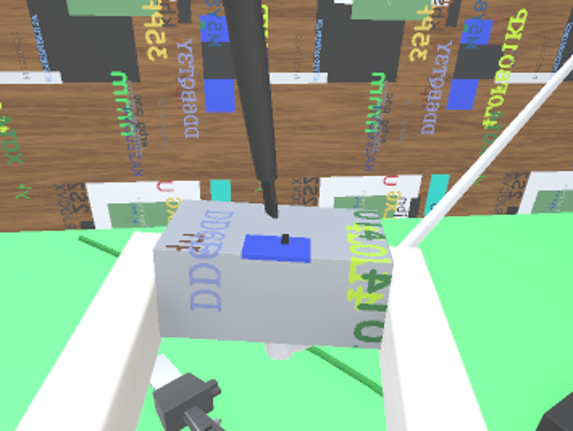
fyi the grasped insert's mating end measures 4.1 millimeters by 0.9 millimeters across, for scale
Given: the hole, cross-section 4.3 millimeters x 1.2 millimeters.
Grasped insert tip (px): (272, 215)
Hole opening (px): (285, 239)
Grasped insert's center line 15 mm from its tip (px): (258, 117)
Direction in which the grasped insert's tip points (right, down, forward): [0.11, 0.88, 0.45]
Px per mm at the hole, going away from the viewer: 2.6
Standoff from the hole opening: 3.6 mm
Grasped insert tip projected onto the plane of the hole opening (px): (271, 236)

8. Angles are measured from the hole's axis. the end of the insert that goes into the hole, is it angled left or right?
right

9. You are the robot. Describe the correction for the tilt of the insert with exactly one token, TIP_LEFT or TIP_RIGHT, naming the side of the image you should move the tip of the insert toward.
TIP_LEFT

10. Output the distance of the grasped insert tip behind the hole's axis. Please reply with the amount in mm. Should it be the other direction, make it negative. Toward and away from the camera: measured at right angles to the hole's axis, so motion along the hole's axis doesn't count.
0.9

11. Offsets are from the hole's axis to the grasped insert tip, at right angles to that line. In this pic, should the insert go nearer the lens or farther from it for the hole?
Nearer

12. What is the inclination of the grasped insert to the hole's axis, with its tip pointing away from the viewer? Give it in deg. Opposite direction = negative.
-1

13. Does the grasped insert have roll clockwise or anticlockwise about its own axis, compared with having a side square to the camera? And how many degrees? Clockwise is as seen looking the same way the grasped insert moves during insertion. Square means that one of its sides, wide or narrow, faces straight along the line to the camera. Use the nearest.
Unclear from this view: probably between 11° anticlockwise and 40° anticlockwise. I'd look again from closer, or from another side.

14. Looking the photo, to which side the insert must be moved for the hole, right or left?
Right

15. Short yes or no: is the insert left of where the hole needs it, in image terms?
Yes

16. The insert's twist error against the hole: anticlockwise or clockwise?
The twist error is anticlockwise.

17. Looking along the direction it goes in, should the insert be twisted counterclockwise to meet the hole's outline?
No.
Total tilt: 9°
